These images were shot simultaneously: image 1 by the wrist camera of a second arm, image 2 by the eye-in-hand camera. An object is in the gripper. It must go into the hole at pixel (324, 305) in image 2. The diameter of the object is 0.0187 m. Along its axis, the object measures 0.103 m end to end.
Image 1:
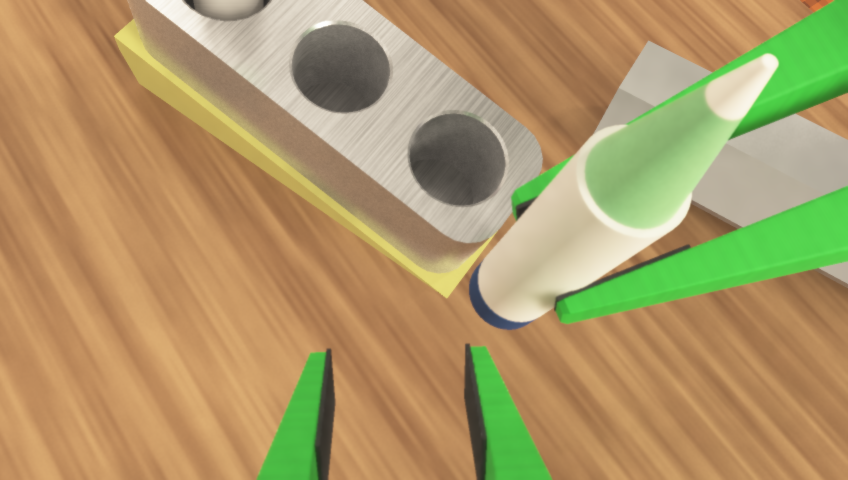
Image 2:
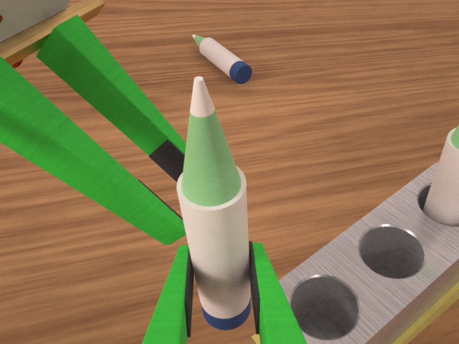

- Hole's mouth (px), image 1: (458, 157)
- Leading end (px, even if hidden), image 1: (504, 292)
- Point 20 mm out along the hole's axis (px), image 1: (479, 125)
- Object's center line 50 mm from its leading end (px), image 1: (584, 223)
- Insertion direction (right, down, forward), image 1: [-0.19, 0.27, 0.94]
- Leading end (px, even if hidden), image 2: (226, 307)
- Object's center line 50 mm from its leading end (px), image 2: (216, 228)
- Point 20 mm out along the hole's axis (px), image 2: (326, 278)
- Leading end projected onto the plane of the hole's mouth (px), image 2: (227, 310)
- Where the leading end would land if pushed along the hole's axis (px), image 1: (502, 294)

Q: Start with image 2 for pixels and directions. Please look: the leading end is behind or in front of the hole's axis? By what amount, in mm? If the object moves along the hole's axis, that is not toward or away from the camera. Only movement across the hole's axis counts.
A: Behind, 0.1 mm

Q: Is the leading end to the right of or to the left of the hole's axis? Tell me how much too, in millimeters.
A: Left, 37.2 mm
